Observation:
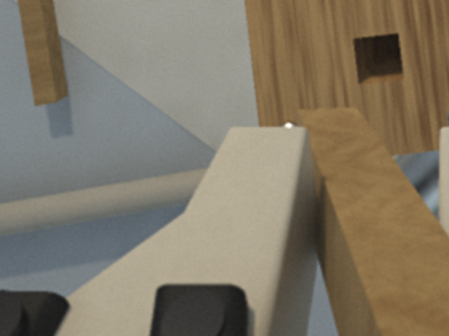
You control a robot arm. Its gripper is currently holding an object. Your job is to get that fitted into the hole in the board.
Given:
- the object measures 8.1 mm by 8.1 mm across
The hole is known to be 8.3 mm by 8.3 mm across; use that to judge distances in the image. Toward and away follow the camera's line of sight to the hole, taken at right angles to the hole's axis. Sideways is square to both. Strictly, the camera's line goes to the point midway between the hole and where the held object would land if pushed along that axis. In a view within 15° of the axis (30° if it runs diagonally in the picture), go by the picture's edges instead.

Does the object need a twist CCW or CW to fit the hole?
It needs a 9° twist CCW.
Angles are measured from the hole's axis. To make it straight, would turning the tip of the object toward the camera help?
Yes
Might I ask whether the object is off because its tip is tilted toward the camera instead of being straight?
No
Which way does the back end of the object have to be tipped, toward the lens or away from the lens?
Away from the lens
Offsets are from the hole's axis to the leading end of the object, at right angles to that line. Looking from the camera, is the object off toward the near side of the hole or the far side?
Far side
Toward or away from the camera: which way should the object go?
Toward the camera
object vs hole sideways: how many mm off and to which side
1.6 mm, left
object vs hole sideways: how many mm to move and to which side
1.6 mm, right
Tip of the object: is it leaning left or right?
Left.
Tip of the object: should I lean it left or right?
Right.
